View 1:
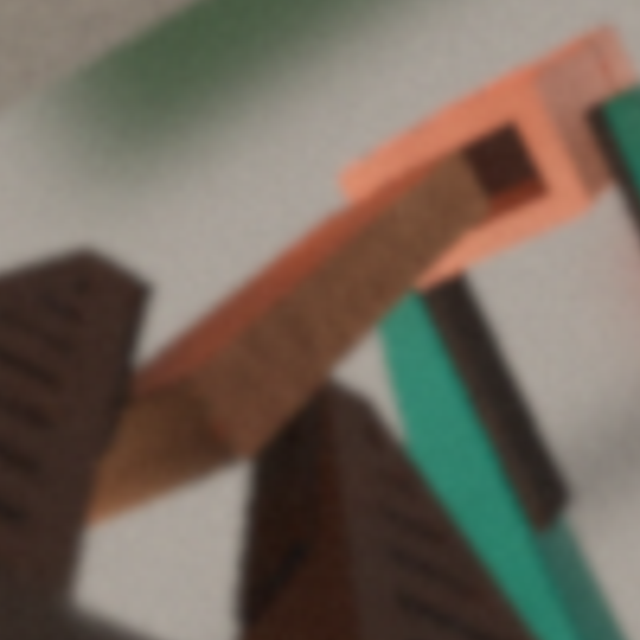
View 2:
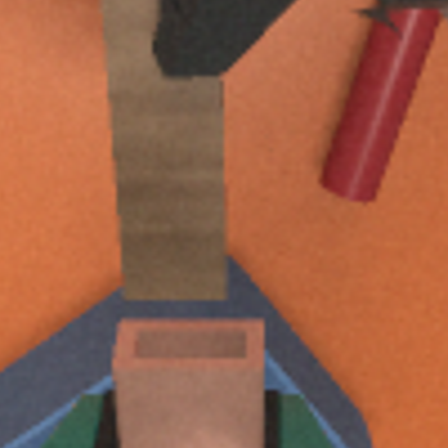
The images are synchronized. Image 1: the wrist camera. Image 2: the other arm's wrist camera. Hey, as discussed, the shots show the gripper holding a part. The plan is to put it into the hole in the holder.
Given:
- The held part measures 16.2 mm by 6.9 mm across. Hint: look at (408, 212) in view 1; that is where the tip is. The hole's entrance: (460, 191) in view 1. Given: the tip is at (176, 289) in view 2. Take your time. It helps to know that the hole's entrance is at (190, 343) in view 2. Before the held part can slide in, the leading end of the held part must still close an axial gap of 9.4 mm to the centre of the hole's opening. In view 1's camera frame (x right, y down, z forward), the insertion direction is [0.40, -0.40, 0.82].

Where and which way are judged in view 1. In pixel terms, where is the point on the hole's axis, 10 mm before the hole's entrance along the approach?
(428, 216)

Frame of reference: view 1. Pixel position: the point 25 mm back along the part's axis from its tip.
(311, 297)

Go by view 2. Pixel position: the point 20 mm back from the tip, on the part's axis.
(170, 176)

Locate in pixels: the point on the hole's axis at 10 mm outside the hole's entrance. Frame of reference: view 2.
(188, 290)

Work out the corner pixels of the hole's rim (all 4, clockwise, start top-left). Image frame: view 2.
(137, 329), (246, 329), (245, 358), (132, 358)

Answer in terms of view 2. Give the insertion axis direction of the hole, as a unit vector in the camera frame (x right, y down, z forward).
[0.00, 0.83, 0.56]

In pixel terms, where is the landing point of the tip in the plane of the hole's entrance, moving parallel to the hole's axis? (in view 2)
(178, 339)

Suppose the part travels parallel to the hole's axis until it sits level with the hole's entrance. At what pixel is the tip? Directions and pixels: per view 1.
(439, 188)

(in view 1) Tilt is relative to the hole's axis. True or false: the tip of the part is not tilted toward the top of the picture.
False

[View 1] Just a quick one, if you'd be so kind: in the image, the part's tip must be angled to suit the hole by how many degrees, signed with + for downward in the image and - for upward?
+2°

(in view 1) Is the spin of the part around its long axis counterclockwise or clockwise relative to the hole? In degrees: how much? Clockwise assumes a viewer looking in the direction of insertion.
1 degree counterclockwise

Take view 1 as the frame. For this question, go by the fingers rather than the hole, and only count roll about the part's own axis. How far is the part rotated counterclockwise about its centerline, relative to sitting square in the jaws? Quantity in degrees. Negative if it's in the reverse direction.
-24

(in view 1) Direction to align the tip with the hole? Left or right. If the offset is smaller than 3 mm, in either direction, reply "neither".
neither

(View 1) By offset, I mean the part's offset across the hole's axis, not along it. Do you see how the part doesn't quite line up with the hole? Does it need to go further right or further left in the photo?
It needs to go further right.
